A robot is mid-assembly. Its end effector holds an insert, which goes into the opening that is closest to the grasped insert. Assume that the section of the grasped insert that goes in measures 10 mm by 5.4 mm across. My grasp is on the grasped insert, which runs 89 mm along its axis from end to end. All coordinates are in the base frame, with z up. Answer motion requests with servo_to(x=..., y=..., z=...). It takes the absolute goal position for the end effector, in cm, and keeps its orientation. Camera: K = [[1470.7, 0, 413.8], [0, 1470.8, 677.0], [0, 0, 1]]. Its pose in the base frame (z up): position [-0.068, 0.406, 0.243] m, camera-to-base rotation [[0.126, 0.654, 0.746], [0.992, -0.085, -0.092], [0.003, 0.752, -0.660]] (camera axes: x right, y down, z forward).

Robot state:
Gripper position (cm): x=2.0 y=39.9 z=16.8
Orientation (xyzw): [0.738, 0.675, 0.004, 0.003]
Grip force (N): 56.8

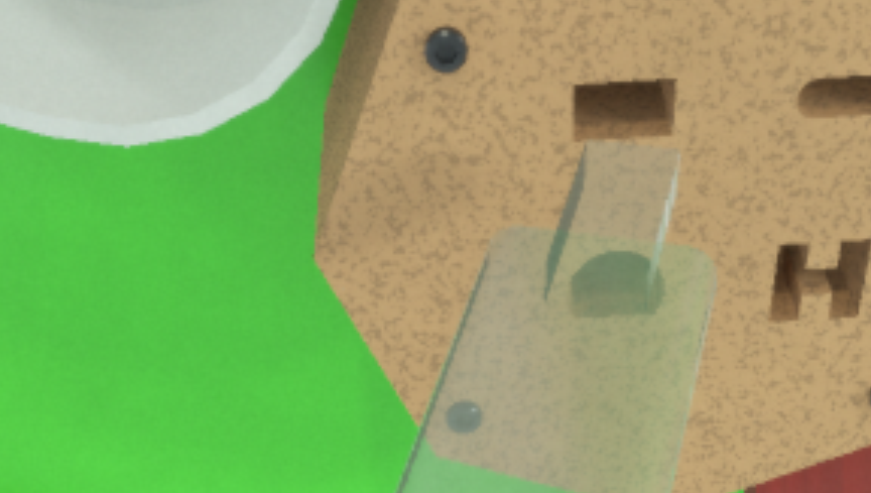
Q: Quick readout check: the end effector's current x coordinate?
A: 2.0

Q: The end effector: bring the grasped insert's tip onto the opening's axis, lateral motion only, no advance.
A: servo_to(x=2.0, y=39.9, z=16.8)

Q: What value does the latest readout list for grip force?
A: 56.8 N

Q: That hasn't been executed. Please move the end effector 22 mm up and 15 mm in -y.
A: servo_to(x=2.0, y=38.4, z=19.0)
